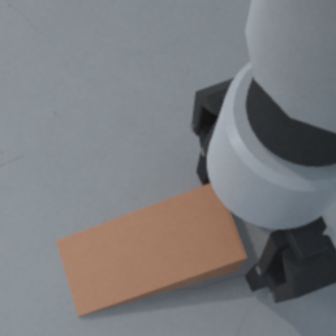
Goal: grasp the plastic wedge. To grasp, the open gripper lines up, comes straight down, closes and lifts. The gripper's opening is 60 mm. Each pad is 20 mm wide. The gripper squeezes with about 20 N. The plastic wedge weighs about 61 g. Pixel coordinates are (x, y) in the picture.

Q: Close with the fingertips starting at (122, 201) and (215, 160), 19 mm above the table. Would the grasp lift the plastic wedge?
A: No
